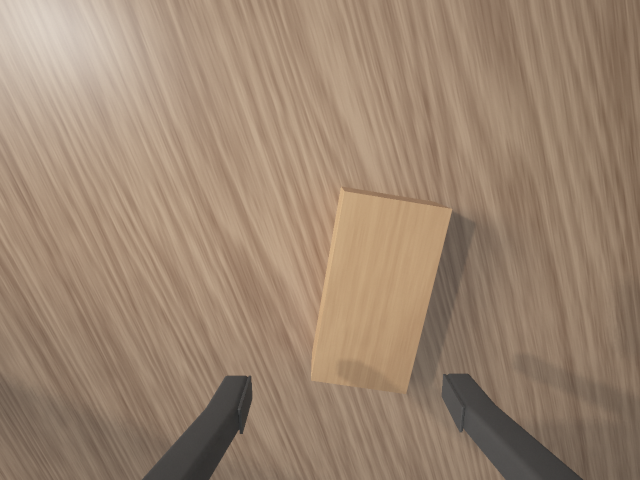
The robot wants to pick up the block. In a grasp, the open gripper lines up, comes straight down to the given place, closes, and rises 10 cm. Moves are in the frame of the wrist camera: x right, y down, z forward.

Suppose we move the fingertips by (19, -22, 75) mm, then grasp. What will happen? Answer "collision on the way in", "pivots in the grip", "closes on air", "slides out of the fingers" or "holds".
holds

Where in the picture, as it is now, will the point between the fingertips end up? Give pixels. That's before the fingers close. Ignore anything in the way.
(369, 299)

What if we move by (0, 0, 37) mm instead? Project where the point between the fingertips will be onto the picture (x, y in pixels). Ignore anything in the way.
(341, 355)

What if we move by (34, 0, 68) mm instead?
(395, 338)
